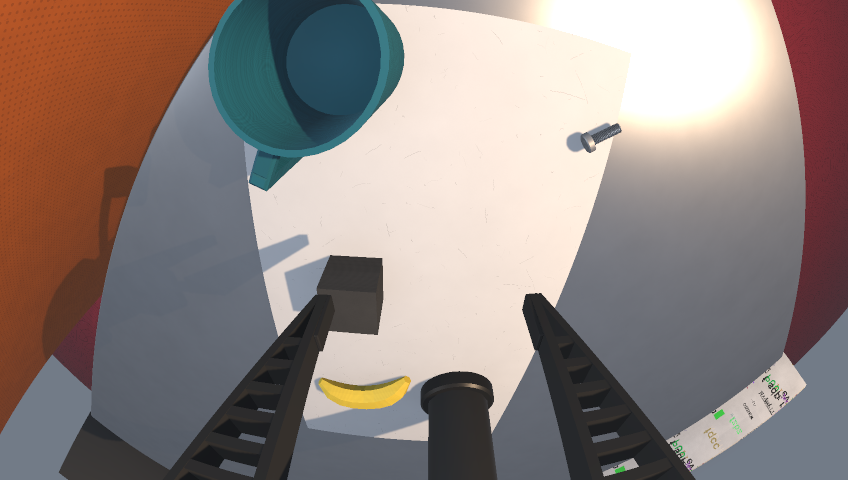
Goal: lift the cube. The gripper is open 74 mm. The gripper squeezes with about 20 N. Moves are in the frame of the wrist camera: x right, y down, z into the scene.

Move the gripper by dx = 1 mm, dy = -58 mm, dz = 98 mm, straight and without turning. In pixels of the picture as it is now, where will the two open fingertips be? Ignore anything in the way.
(373, 190) and (482, 189)

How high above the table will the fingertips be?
27 mm

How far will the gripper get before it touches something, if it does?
All the way
